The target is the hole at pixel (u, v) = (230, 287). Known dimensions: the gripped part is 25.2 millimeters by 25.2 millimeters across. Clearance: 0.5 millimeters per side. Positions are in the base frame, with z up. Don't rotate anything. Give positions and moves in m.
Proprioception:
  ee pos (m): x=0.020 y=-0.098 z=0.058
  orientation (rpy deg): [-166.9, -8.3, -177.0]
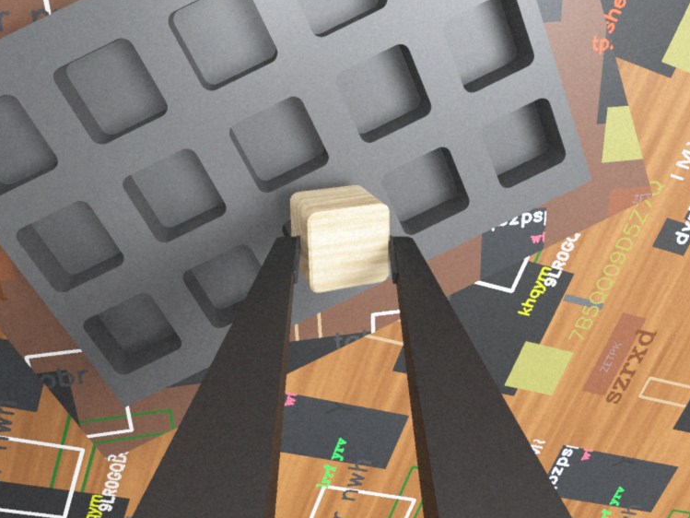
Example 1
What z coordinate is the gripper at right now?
0.058 m
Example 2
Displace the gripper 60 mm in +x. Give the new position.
x=0.080 y=-0.098 z=0.058
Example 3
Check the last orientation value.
[-166.9, -8.3, -177.0]
